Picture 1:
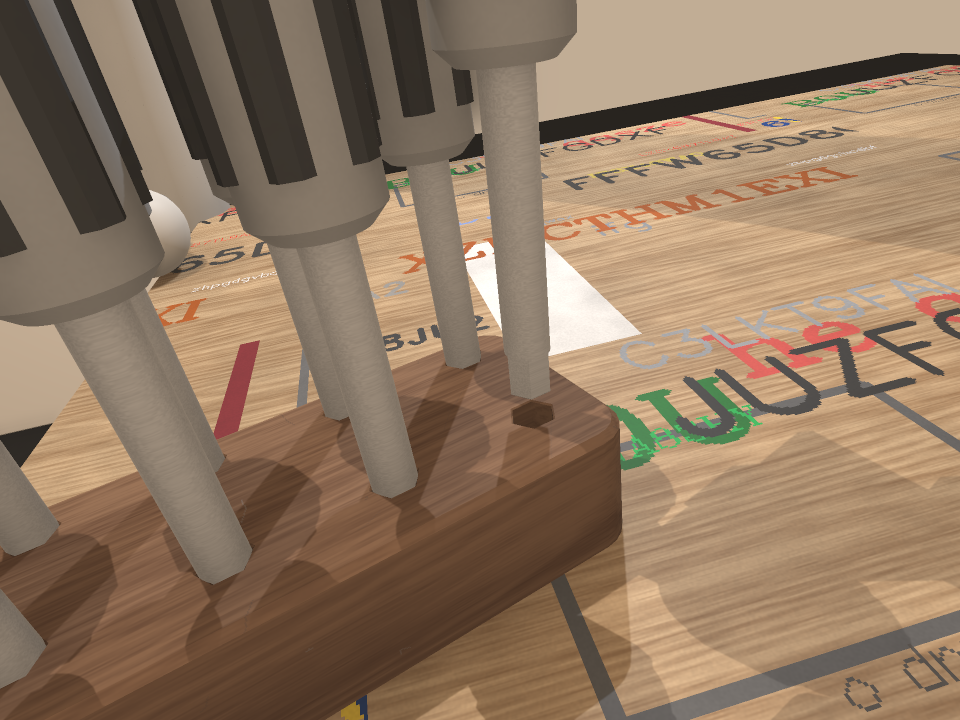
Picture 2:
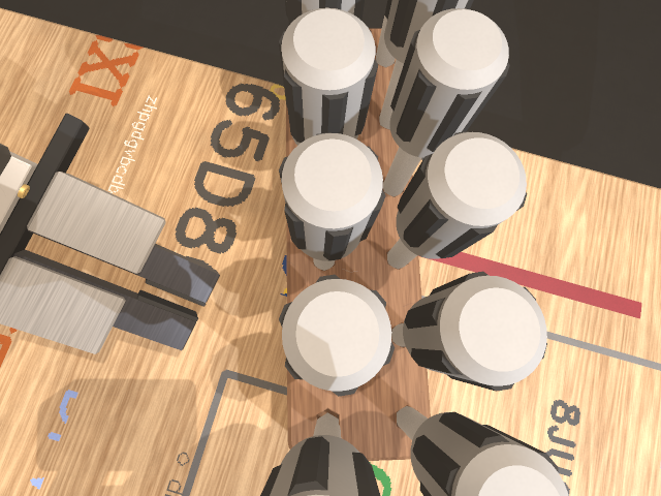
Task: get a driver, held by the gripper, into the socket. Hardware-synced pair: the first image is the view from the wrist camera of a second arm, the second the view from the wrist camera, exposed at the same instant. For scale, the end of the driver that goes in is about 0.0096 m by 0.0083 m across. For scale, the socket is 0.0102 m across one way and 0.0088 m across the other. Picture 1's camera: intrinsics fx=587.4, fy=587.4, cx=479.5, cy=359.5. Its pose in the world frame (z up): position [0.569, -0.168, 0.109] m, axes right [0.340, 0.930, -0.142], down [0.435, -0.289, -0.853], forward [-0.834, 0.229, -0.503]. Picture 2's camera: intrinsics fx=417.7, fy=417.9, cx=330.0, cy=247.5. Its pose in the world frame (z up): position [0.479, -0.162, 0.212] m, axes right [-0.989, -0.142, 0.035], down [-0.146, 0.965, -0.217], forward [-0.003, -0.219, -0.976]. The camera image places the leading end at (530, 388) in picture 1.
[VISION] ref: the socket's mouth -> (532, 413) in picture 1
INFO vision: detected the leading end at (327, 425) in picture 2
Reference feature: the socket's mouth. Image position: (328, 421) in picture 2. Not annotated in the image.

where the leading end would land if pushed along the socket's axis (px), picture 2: (327, 422)
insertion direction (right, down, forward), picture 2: [-0.03, 0.22, 0.98]
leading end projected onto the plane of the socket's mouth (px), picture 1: (533, 414)
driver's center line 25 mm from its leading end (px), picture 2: (326, 441)
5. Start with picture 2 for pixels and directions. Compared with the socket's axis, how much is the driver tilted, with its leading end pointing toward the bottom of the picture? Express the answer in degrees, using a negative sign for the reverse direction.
-1
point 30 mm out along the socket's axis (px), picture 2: (330, 438)
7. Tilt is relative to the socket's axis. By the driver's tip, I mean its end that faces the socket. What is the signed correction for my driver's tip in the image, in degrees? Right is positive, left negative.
-2°
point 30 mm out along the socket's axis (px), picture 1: (517, 290)
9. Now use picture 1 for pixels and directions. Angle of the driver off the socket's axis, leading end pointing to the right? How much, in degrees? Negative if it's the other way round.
-2
